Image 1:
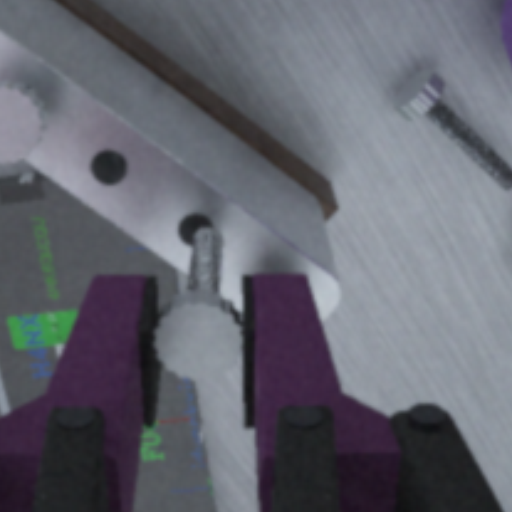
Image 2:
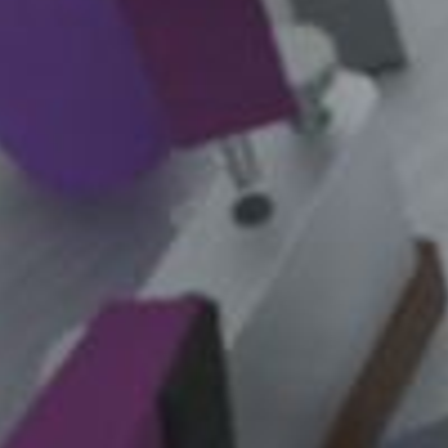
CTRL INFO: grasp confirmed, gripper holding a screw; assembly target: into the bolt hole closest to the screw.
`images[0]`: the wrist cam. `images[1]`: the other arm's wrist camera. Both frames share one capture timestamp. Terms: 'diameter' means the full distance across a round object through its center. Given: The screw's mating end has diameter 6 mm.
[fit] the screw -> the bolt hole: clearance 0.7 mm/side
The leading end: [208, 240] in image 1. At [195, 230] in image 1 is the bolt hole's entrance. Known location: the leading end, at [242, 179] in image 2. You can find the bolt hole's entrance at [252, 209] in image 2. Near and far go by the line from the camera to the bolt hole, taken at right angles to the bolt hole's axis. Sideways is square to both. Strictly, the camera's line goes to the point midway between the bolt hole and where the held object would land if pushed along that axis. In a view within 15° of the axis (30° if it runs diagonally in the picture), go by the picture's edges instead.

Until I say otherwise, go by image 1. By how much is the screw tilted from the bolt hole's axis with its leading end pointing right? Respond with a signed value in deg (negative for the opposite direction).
1
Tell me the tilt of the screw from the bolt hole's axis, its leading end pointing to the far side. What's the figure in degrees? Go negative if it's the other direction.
-1
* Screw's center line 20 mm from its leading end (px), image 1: [203, 287]
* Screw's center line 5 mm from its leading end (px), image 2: [235, 158]
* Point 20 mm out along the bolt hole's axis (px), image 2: [221, 126]
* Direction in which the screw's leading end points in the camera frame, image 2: [0.04, 0.58, 0.81]
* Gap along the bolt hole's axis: 5 mm
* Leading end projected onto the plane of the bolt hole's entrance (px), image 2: [249, 198]
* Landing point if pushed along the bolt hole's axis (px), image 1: [208, 230]
